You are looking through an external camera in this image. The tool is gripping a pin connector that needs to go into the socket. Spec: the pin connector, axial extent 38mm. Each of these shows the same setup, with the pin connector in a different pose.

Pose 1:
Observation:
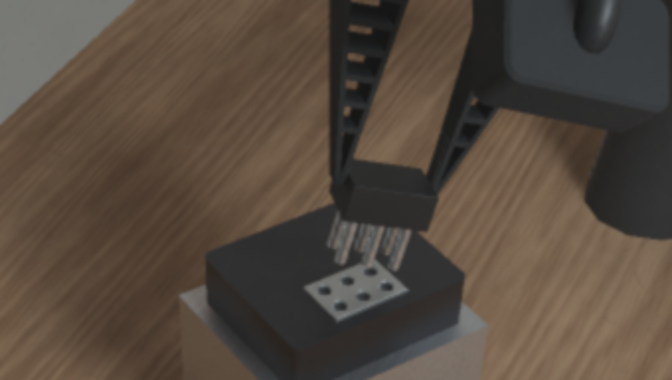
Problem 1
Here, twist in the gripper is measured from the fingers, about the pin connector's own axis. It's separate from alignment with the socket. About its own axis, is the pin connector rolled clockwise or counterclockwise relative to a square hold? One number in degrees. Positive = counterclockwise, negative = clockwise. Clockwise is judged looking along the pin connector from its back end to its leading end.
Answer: -3
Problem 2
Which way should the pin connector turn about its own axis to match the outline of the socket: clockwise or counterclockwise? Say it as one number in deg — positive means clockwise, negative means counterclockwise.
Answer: -21
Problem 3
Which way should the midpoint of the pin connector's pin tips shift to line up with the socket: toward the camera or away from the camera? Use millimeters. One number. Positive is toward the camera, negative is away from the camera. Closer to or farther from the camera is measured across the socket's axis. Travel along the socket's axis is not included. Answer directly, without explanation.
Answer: +2.4
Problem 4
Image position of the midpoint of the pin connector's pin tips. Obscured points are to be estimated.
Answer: [362, 256]
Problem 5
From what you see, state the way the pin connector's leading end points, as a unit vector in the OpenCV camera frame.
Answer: [-0.26, 0.77, 0.58]
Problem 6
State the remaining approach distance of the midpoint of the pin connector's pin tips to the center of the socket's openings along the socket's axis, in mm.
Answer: 15.0 mm

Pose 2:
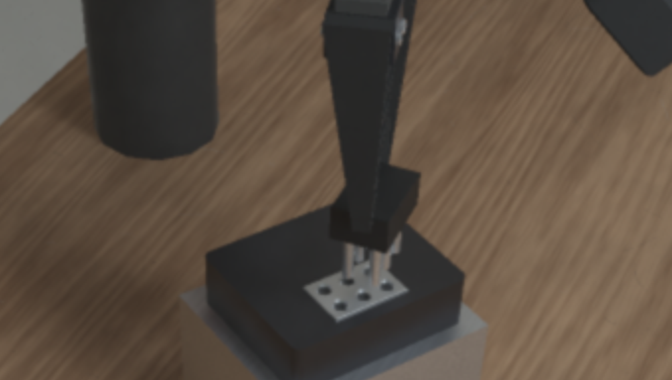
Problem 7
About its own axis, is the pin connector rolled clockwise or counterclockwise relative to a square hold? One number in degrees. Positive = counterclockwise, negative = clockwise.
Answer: -12
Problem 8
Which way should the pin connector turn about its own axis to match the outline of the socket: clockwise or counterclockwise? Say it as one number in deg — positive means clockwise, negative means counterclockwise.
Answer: +33
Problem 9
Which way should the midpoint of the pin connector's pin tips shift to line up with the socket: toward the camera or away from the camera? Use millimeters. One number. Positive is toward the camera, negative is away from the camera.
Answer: +4.4
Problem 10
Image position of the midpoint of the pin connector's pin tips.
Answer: [371, 262]
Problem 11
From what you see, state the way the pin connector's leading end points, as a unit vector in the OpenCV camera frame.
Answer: [-0.02, 0.69, 0.73]
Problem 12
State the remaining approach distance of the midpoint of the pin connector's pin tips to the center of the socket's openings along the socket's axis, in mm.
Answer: 10.6 mm

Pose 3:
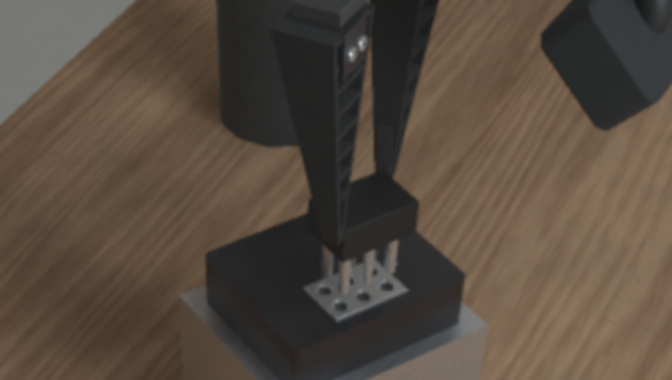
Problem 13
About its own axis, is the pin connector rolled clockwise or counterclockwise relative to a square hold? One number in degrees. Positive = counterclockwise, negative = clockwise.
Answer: -28
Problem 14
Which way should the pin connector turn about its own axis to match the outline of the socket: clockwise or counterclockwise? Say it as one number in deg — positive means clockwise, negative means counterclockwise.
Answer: +1
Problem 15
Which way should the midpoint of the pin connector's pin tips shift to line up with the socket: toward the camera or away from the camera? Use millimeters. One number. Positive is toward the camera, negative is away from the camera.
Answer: -2.9
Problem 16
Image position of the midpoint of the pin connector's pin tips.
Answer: [358, 272]
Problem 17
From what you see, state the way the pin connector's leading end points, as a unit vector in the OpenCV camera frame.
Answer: [-0.03, 0.67, 0.74]
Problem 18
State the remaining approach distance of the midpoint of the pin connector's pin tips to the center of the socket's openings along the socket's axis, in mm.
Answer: 10.8 mm

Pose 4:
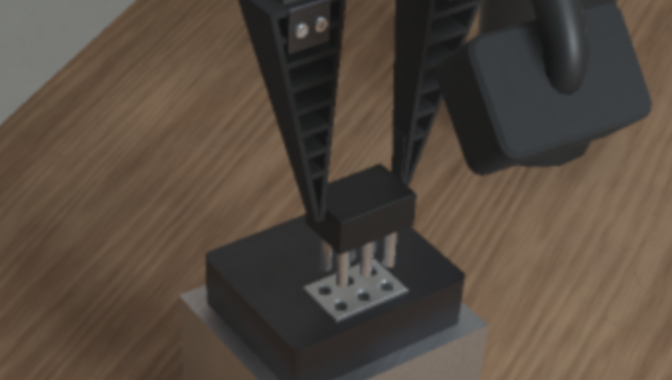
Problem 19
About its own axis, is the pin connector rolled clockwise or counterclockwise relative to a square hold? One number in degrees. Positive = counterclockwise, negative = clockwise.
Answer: 0
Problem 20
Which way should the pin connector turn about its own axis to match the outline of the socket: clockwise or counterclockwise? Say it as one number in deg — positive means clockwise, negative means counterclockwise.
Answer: 0
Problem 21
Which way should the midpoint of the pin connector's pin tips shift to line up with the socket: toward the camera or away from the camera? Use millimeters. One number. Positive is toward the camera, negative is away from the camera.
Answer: 0.0
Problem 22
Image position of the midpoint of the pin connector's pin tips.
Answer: [356, 265]
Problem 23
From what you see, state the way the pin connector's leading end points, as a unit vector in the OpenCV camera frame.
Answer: [-0.02, 0.69, 0.73]
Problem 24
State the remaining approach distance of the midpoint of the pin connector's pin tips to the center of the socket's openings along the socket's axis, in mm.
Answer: 11.7 mm

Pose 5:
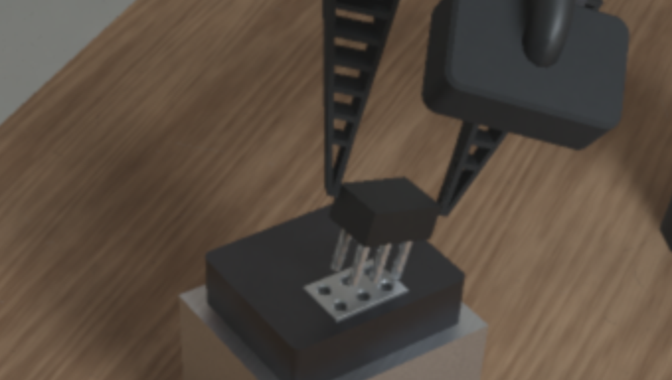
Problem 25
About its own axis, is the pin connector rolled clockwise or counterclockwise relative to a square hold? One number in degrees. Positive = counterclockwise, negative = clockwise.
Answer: +29
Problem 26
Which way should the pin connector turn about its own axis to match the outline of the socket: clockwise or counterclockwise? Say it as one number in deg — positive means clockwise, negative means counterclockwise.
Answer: +1
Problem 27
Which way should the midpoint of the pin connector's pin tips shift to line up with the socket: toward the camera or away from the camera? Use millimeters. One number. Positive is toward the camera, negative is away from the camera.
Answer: +5.4
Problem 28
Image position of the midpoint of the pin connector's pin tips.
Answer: [365, 272]
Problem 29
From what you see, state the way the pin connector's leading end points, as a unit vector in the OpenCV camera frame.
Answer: [-0.25, 0.78, 0.58]
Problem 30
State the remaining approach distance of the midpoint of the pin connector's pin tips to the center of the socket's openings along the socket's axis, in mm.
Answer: 4.3 mm

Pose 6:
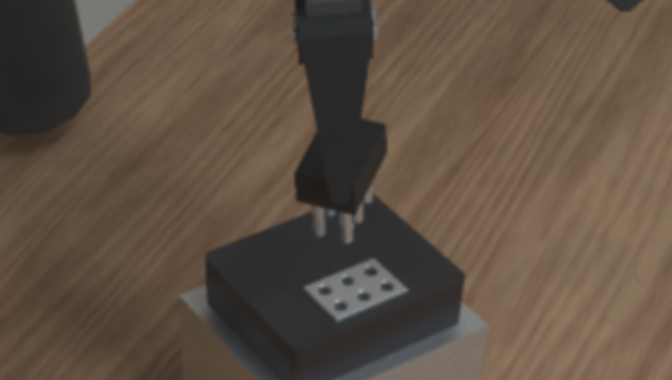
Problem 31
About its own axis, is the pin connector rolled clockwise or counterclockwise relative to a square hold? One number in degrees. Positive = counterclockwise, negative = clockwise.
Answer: -25
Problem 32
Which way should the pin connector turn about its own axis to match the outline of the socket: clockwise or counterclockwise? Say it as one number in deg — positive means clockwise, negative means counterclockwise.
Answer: +34
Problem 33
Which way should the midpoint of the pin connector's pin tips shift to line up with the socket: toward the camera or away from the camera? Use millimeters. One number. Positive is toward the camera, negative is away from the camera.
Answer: +7.4
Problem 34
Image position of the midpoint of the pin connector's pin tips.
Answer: [343, 215]
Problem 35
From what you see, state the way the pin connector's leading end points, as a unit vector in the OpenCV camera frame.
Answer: [0.05, 0.56, 0.82]
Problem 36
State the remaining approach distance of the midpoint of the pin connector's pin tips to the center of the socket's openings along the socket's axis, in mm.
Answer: 31.8 mm
